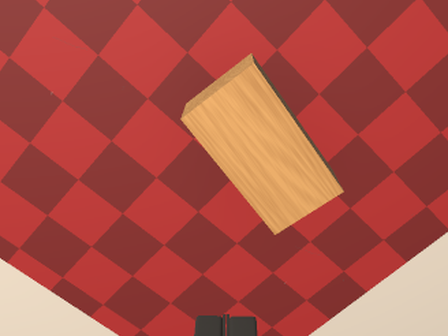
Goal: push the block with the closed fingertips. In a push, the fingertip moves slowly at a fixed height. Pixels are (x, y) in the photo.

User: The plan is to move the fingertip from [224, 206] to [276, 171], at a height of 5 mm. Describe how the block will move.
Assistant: It slides, and turns counterclockwise by about 35° (seen from above).
